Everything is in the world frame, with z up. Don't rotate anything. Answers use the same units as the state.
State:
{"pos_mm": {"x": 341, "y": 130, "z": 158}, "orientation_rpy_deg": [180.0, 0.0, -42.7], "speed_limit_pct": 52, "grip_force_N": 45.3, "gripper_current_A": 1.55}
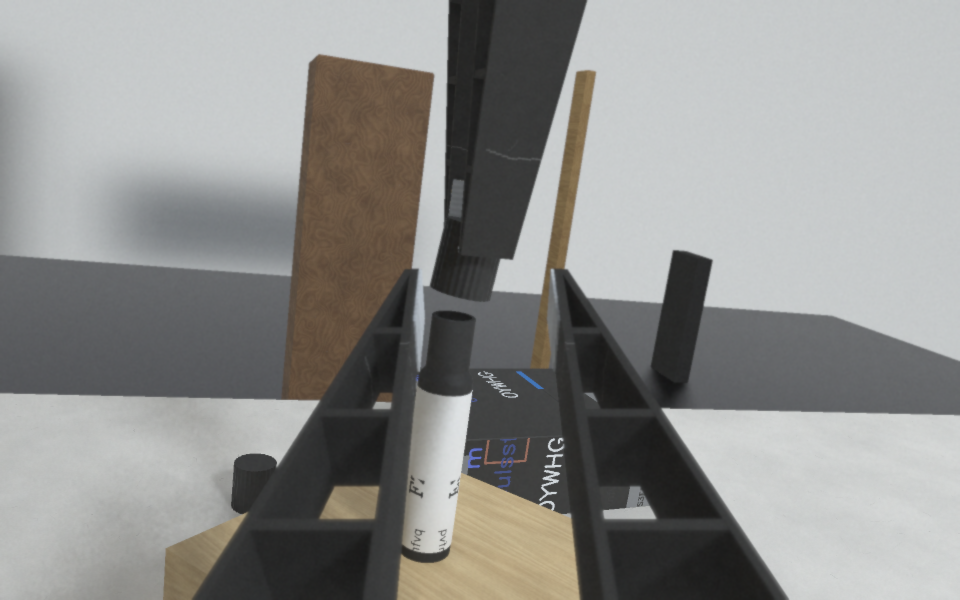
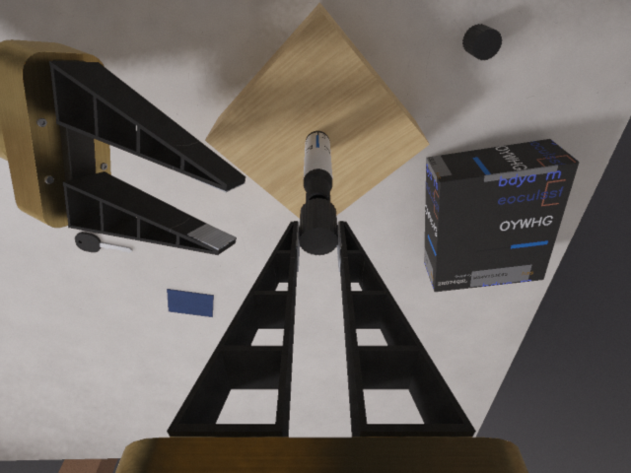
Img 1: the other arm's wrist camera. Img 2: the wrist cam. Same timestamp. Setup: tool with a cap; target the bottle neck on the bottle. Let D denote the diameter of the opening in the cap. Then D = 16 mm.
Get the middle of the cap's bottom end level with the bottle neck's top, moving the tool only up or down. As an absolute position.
{"x": 341, "y": 130, "z": 150}
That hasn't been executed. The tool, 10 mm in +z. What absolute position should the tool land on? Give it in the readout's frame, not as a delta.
{"x": 341, "y": 130, "z": 168}
